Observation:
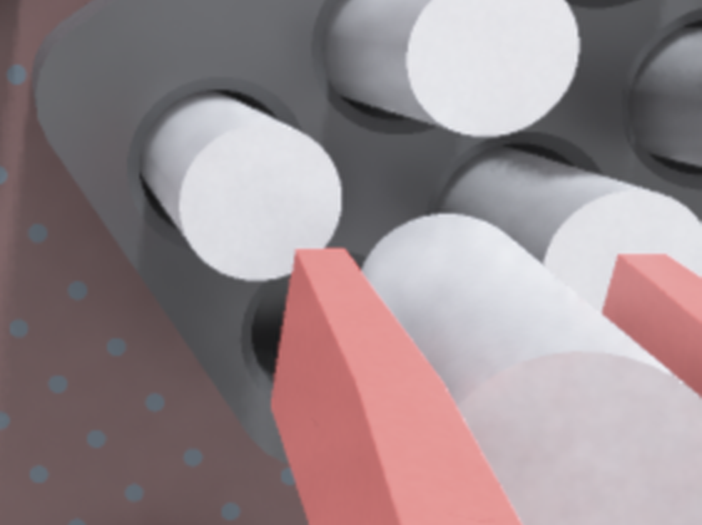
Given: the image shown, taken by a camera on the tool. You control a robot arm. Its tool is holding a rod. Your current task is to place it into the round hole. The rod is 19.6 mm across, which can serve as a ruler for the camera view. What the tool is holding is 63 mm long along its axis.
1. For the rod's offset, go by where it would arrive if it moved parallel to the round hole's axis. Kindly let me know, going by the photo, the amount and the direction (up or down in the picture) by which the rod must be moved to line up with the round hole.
Down, 16 mm
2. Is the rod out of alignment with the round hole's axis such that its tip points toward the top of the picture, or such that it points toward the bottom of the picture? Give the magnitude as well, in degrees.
Down, 1 degree
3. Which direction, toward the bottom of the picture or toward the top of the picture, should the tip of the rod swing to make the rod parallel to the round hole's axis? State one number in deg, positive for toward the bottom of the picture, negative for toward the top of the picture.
-1
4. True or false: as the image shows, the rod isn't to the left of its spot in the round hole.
True
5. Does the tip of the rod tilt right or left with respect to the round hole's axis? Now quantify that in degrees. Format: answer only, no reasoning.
Right, 10 degrees
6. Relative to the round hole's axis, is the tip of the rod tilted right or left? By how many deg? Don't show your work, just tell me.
Right, 10 degrees
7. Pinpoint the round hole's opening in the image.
[329, 336]
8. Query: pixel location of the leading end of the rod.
[444, 295]
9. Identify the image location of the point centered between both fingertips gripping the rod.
[462, 332]
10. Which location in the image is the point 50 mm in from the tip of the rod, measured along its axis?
[536, 426]
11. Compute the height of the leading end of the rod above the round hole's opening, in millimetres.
40 mm
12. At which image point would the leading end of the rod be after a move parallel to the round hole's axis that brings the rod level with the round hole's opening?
[354, 232]
